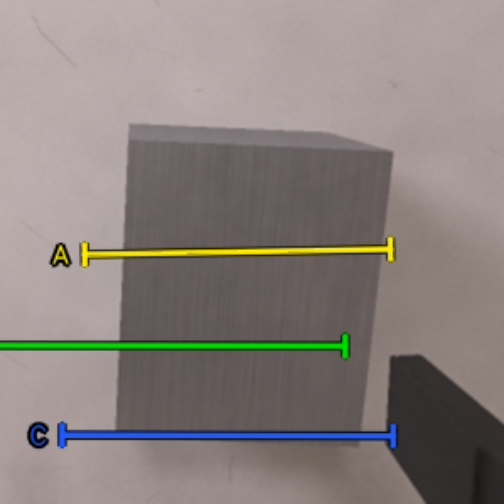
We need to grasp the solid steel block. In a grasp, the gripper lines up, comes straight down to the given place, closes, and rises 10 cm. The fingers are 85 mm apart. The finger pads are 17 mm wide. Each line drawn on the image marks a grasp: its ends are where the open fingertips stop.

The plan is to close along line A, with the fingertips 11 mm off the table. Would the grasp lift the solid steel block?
Yes.
